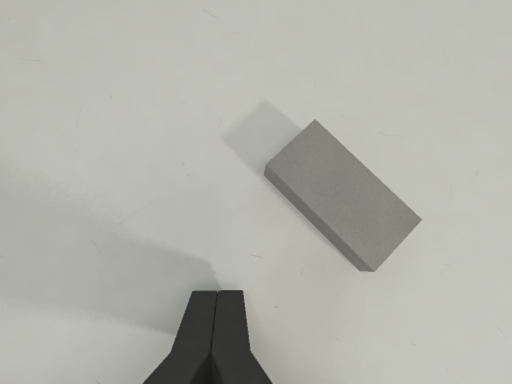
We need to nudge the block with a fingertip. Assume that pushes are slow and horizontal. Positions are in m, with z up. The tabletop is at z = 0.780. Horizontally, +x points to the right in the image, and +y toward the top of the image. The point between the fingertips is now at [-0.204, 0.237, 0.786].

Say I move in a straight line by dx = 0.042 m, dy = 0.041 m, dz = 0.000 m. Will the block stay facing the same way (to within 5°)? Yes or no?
Yes

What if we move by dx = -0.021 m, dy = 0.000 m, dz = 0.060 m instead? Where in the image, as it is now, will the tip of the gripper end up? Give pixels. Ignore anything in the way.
[86, 360]
